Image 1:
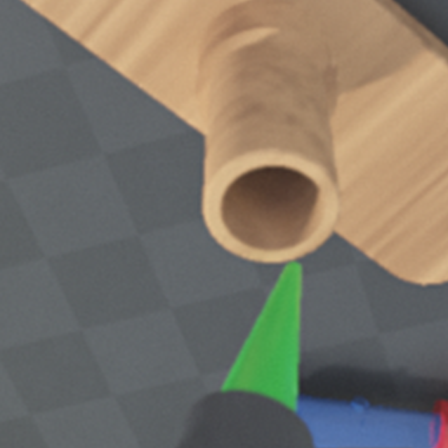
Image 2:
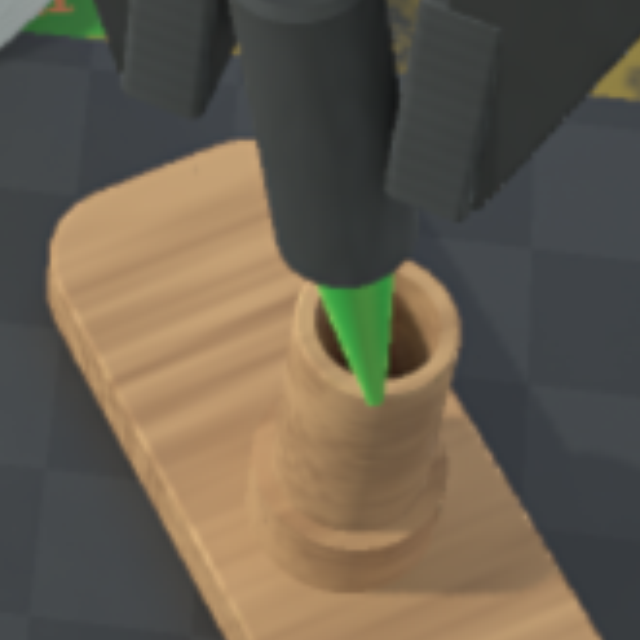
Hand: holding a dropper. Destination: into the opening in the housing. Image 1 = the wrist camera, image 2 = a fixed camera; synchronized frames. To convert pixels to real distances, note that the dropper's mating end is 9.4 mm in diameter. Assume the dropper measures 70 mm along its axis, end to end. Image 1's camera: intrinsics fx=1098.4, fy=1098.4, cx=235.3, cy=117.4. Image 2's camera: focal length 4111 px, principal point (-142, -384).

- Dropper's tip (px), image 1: (293, 268)
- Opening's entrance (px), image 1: (272, 208)
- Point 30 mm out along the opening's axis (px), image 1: (281, 385)
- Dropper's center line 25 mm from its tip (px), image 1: (255, 411)
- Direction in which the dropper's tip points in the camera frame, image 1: [0.21, -0.49, 0.84]
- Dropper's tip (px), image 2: (375, 398)
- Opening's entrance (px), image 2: (377, 323)
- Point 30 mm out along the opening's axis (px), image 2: (409, 166)
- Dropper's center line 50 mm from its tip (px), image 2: (323, 93)
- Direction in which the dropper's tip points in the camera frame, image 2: [0.18, 0.69, 0.70]
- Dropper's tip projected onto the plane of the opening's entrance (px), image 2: (374, 402)
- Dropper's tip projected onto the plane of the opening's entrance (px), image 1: (293, 264)

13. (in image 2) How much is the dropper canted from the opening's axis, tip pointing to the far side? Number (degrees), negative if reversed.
-2

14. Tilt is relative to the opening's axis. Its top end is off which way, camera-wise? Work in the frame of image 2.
Away from the camera.

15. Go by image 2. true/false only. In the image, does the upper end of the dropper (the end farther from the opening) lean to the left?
true

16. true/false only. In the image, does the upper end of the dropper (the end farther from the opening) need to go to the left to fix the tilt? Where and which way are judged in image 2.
false

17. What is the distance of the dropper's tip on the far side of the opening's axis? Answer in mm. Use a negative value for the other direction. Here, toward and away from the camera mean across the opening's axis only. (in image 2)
-8.8

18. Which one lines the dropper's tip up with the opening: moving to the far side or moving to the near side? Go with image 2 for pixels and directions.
Far side

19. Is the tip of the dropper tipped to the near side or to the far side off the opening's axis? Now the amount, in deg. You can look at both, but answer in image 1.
Far side, 1°
